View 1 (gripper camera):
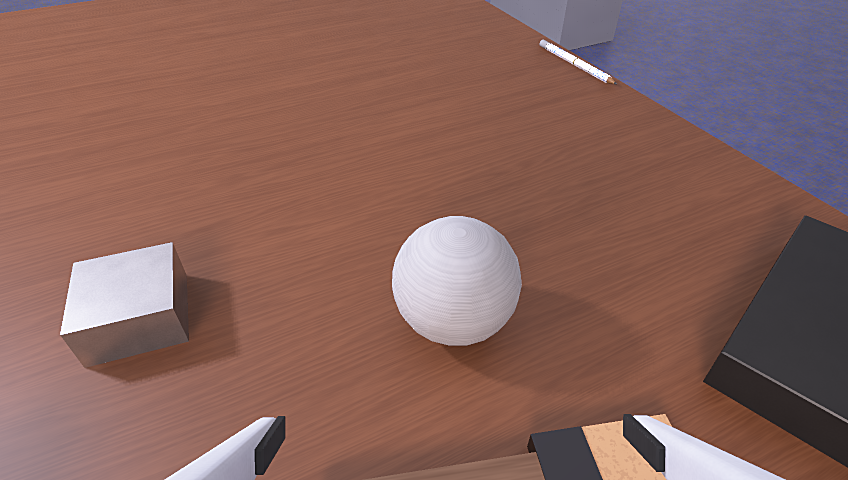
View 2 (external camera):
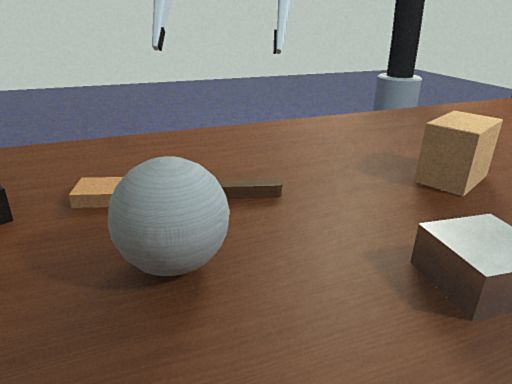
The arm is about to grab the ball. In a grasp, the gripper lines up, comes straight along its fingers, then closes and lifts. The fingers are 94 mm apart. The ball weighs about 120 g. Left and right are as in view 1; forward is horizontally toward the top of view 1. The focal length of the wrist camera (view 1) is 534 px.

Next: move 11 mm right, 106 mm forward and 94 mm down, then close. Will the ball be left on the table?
Yes
